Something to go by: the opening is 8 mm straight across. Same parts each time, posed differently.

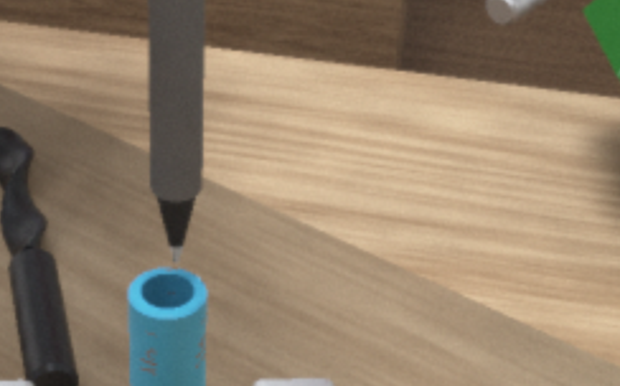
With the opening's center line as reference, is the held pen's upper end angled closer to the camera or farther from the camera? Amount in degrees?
0 degrees
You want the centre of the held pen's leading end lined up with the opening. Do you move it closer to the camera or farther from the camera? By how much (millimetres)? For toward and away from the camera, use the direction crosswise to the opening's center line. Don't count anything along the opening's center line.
4.9 mm closer
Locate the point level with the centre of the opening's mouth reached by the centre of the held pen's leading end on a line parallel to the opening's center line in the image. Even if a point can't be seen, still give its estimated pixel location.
(176,269)

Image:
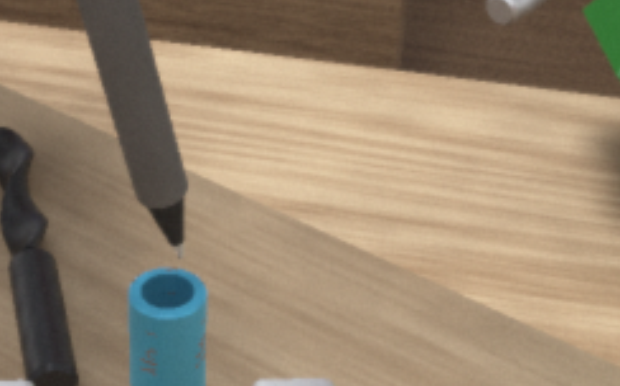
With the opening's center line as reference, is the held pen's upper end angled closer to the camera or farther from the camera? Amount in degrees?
8 degrees closer
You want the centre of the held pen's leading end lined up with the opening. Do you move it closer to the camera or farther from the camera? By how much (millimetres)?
0.5 mm closer
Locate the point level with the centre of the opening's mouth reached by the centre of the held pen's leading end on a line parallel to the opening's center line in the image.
(181,288)

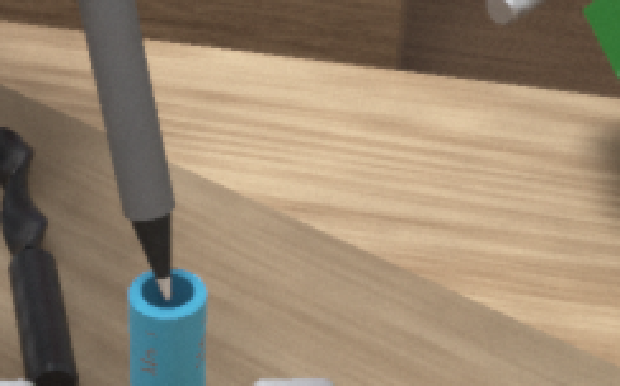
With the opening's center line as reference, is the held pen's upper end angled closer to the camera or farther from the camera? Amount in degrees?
15 degrees farther
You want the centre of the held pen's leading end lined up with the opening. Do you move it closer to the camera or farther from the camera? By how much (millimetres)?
4.5 mm farther
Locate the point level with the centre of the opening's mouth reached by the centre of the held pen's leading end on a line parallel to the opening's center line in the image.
(167,311)

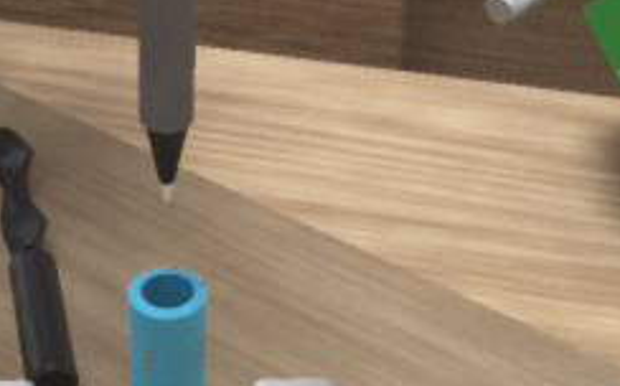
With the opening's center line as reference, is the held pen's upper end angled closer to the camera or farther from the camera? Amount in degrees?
0 degrees
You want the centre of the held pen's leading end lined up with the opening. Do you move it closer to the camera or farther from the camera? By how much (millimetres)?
0.0 mm
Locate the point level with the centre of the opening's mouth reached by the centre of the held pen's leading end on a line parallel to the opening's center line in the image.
(167,290)

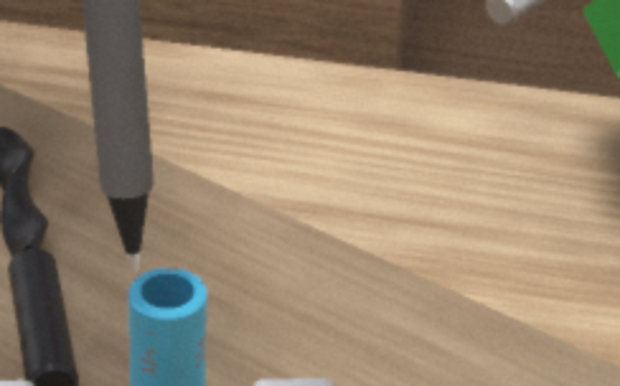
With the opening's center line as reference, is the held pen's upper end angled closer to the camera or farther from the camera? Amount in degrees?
8 degrees farther
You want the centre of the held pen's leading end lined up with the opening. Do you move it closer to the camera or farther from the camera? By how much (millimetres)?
3.7 mm farther
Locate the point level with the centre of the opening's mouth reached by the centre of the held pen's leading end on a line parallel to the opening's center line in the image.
(135,307)

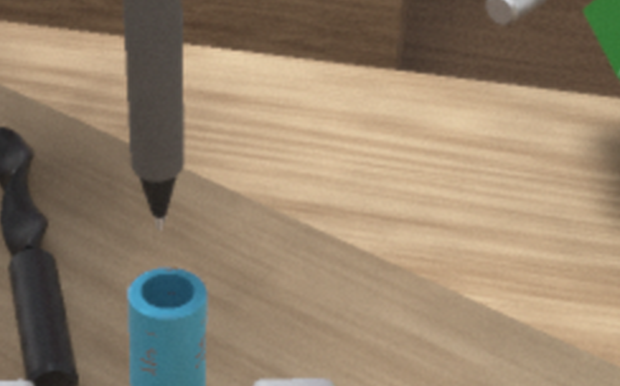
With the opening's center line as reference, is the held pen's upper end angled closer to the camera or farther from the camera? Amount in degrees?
10 degrees closer
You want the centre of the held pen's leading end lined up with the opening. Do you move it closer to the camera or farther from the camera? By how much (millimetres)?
4.5 mm closer
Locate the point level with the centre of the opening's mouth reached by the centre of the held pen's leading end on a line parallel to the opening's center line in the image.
(160,271)

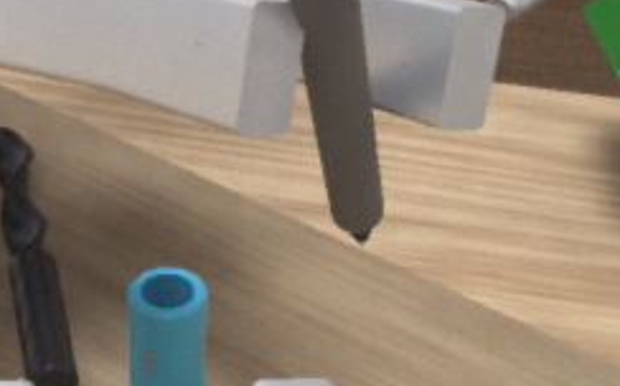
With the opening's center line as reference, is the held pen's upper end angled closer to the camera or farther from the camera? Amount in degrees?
31 degrees closer
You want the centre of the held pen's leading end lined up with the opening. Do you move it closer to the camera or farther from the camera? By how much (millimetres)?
10.6 mm closer
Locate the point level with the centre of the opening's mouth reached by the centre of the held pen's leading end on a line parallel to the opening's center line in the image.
(362,252)

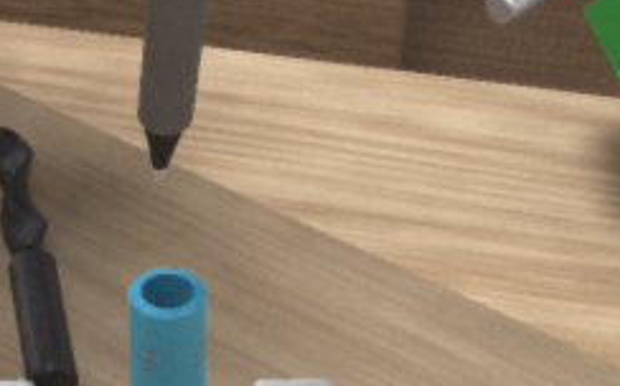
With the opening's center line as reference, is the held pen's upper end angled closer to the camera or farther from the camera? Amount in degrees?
15 degrees closer
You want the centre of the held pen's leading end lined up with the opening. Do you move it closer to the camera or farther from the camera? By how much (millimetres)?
1.1 mm closer
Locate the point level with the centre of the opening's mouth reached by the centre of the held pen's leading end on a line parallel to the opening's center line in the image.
(159,286)
